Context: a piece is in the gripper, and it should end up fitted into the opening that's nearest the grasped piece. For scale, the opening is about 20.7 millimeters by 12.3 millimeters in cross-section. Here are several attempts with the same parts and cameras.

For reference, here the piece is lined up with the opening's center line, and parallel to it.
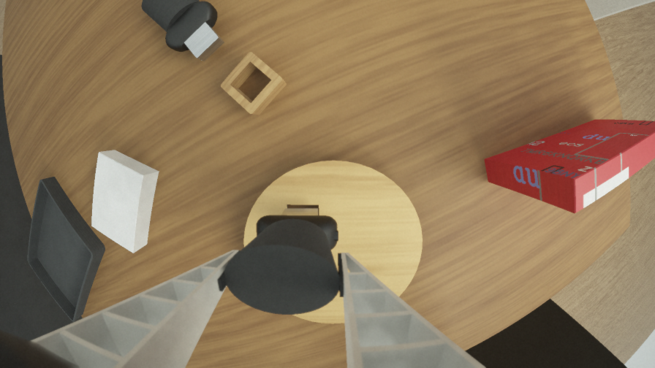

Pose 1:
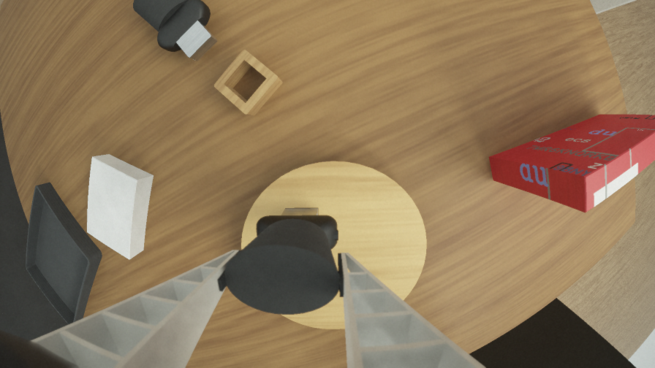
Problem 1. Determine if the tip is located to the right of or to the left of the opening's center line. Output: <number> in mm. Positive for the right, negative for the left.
0
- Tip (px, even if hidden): (301, 217)
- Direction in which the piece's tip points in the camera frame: [0.01, -0.18, 0.98]

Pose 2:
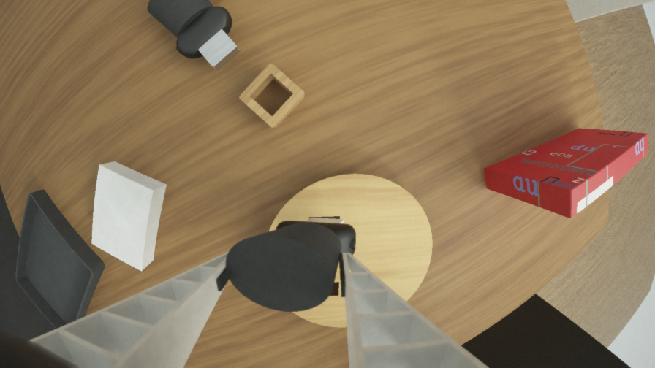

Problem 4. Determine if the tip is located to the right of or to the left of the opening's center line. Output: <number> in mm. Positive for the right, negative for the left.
2
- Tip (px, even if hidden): (327, 227)
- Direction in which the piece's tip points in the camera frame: [0.24, -0.07, 0.97]

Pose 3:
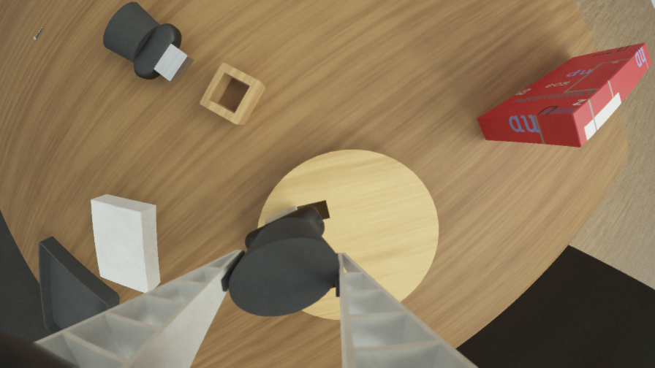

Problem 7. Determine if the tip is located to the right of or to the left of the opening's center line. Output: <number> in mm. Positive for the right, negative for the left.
-16
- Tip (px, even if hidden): (285, 220)
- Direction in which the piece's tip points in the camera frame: [-0.14, -0.14, 0.98]

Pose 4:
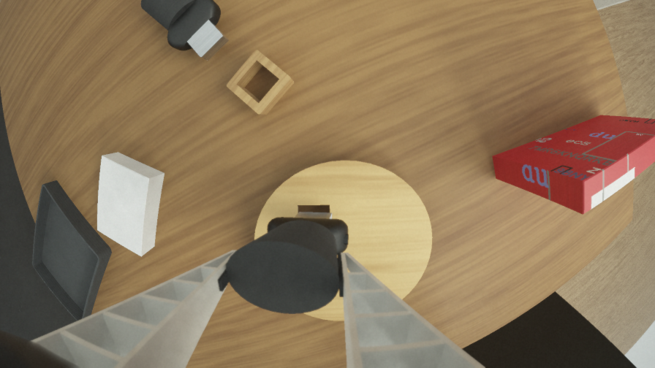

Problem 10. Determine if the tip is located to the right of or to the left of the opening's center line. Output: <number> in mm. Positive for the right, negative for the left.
2
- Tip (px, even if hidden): (316, 221)
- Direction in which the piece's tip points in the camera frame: [0.13, -0.14, 0.98]
